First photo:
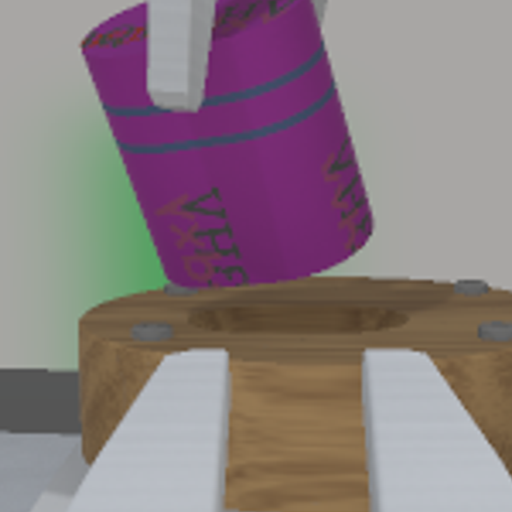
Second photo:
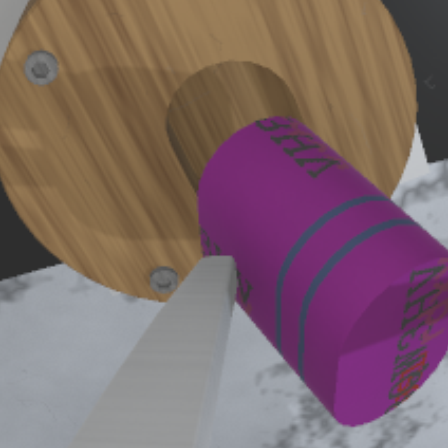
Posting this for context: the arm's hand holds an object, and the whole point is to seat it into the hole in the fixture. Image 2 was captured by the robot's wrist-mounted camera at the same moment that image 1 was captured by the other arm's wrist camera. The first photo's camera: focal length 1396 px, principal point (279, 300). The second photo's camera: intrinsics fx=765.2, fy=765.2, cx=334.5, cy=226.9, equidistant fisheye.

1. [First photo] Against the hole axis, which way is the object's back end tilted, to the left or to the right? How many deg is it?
left, 15°

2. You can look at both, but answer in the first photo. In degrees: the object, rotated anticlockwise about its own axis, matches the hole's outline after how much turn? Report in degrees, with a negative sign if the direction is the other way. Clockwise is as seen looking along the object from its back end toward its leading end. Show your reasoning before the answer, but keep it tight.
Across its leading end, its midline runs from (169, 255) to (370, 233)
Matched to the hole, that would run from (163, 271) to (373, 217)
So it's rolled about 17° clockwise
Final answer: 17

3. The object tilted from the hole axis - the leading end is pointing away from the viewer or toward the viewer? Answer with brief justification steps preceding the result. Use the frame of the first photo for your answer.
If it were straight, the object would be seen about 83° from end-on
It's seen about 63° from end-on
Its back end leans 83 - 63 = 20° toward the viewer, so its leading end points away from the viewer
Final answer: away
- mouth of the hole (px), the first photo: (298, 318)
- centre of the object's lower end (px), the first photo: (267, 244)
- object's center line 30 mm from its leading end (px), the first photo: (216, 89)
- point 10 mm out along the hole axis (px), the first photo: (297, 262)
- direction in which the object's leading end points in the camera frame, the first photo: [0.27, 0.83, 0.49]
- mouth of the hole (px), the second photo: (243, 146)
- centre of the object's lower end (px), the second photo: (258, 202)
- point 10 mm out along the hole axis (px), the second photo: (249, 171)
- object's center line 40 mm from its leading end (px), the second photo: (388, 336)
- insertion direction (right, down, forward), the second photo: [-0.21, -0.57, 0.79]
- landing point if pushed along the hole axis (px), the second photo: (250, 167)
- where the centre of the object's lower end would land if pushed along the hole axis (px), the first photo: (268, 318)
